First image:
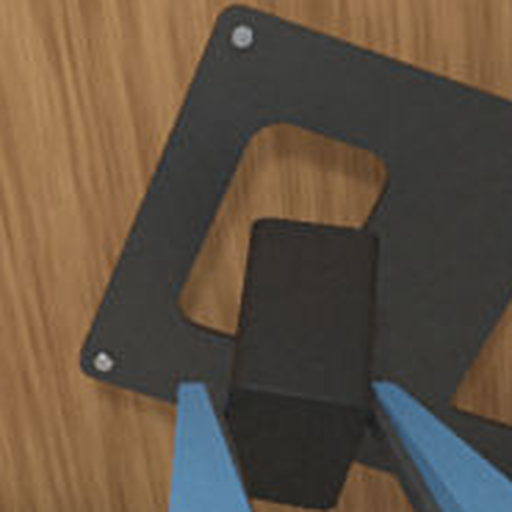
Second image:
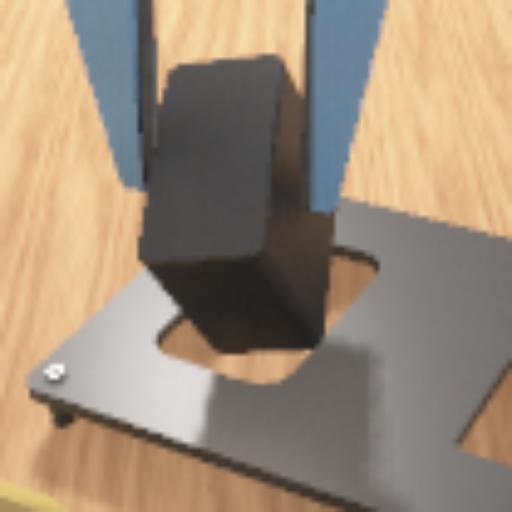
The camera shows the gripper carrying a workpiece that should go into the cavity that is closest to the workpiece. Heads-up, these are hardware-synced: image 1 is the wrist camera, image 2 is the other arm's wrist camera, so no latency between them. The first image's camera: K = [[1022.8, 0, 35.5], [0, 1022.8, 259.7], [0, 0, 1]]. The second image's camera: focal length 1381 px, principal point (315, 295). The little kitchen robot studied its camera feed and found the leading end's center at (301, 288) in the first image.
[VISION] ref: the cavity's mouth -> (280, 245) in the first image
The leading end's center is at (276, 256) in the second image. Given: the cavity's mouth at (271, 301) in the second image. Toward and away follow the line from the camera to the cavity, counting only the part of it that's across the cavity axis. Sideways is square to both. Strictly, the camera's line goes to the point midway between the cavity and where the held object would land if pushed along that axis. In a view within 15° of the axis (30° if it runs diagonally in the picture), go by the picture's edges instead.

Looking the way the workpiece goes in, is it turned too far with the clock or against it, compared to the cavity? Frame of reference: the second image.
Against it
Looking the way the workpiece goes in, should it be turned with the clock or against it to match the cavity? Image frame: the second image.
With it
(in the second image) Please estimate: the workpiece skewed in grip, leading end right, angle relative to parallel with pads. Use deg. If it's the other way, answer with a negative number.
13.5
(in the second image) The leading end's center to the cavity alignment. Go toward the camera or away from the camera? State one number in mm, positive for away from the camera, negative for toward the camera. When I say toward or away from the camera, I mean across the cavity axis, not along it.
4
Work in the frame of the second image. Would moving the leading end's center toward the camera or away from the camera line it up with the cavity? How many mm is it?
away, 4 mm
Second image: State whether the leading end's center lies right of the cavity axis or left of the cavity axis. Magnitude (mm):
right, 2 mm
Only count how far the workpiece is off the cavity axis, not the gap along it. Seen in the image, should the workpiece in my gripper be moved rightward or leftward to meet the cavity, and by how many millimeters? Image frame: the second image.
Leftward, 2 mm
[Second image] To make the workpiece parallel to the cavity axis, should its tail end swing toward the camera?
no
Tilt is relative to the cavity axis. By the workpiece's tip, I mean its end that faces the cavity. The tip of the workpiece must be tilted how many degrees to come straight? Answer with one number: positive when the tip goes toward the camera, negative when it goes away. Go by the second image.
+25.4°
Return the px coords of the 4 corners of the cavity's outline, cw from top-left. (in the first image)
(261, 114), (402, 163), (297, 362), (169, 320)
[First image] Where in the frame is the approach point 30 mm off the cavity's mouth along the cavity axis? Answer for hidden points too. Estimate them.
(305, 308)
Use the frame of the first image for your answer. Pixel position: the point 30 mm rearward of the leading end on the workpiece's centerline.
(289, 413)
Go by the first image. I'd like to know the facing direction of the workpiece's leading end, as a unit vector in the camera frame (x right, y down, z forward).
[0.23, -0.78, 0.58]
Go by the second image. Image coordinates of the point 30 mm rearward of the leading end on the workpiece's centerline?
(227, 180)
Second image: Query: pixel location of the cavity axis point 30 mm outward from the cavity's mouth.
(264, 180)
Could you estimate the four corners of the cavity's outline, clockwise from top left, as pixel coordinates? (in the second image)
(141, 347), (267, 225), (391, 259), (276, 391)
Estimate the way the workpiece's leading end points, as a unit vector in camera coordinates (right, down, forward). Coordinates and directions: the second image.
[0.28, 0.45, 0.85]
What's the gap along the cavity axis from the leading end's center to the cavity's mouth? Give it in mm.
14 mm
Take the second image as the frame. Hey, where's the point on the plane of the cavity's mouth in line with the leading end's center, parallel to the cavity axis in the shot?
(280, 312)
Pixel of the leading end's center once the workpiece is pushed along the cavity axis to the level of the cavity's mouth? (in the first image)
(290, 259)
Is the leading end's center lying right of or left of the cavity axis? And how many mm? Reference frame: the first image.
right, 1 mm
